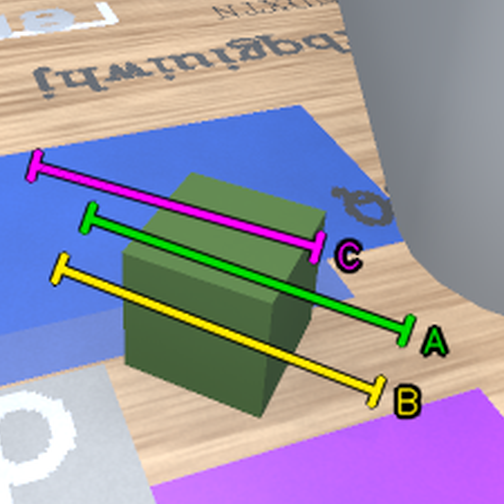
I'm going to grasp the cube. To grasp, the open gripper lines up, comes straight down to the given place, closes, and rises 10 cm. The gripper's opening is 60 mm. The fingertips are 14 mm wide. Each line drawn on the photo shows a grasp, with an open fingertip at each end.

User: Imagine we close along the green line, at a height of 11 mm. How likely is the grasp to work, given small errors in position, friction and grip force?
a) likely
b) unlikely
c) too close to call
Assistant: a
